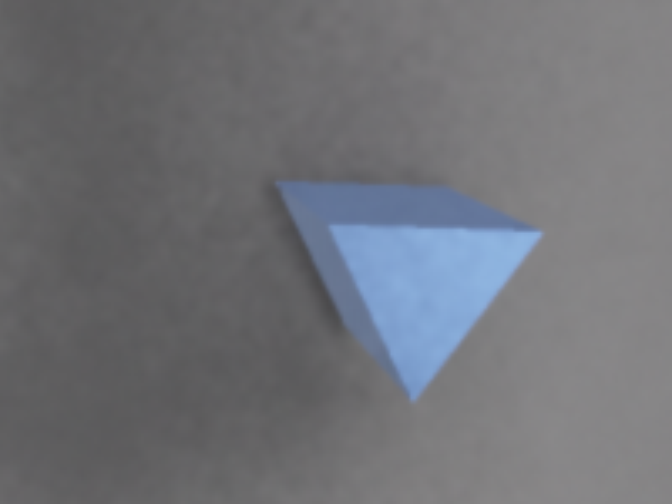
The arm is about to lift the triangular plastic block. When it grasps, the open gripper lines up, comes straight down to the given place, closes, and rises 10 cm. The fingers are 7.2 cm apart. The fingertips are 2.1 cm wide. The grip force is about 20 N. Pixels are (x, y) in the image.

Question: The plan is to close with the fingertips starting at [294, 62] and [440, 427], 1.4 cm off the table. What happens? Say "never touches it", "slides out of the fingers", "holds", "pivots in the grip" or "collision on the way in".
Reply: holds
